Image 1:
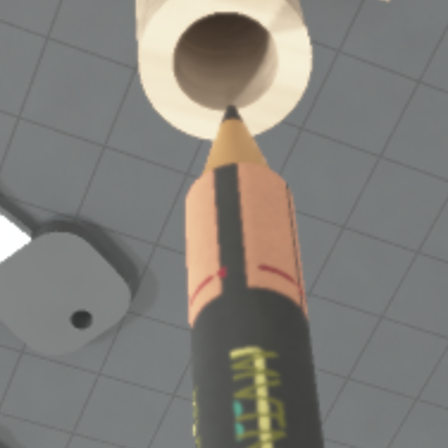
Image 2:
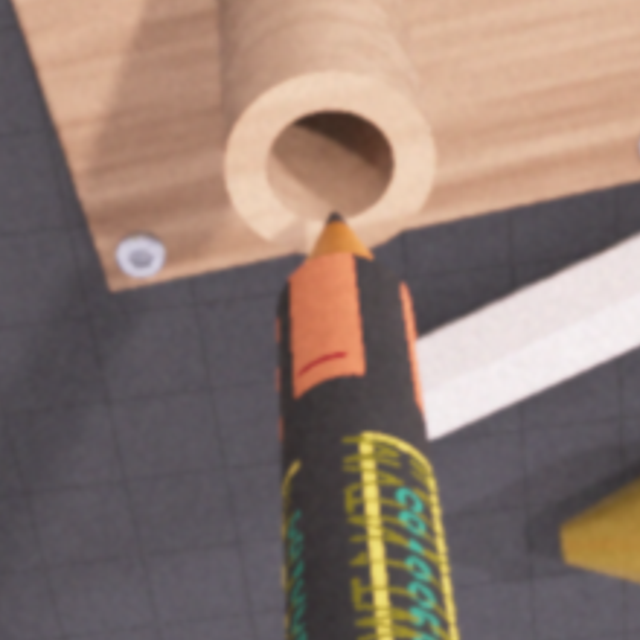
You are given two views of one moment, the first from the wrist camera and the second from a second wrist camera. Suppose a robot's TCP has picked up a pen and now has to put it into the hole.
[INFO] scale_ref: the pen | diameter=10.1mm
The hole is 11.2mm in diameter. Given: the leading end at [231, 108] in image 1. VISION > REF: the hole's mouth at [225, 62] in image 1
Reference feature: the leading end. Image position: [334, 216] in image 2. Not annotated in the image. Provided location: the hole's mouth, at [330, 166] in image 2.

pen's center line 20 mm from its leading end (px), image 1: [241, 230]
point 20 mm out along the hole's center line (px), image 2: [347, 297]
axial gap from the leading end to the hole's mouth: 9.2 mm
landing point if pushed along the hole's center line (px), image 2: [327, 160]
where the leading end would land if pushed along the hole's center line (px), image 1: [224, 68]

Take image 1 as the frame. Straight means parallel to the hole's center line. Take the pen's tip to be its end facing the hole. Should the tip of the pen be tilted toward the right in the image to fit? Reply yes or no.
no

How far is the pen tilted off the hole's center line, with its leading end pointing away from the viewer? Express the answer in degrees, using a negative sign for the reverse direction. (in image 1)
-6

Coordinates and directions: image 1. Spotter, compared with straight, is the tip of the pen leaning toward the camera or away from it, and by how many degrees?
Toward the camera, 6°

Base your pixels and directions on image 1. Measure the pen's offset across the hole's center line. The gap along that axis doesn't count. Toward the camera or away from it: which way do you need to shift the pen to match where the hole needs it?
Toward

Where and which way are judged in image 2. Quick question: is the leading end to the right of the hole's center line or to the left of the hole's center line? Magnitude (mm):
0.2 mm left

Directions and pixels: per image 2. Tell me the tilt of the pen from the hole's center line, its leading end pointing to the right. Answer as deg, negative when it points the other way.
1

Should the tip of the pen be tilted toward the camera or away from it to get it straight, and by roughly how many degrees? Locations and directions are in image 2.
Toward the camera, 6°

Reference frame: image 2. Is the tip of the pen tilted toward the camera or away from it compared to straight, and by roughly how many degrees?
Away from the camera, 6°

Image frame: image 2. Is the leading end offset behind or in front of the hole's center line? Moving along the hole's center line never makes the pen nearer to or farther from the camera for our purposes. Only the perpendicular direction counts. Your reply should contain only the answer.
in front

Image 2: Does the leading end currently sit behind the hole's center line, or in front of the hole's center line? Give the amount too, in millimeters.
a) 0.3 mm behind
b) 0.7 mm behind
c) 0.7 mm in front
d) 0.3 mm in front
c
